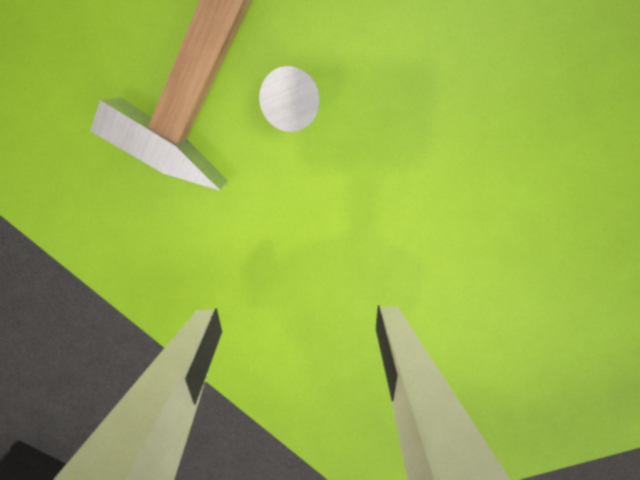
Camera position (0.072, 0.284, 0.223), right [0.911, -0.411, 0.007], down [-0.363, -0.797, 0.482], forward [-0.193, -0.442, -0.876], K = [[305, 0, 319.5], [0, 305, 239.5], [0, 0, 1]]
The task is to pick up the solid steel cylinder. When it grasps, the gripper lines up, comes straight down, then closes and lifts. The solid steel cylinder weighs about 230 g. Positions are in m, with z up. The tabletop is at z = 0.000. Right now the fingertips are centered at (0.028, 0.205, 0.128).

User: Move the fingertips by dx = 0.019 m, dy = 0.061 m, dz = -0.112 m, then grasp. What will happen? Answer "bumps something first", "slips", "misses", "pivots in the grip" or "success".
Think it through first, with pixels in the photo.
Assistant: Open fingertips: (241, 119) and (343, 117)
Their height above the table: 0.015 m
Way in: clear.
The fingers overlap it by 0.017 m from their tips.
Width at the pads: 0.031 m
Once gripped, the pads press on it about 15° from head-on.
Weight: about 230 g
Center of mass: (291, 98), 0.012 m horizontally from the middle of where it's gripped
The pads can hold that.
Answer: success
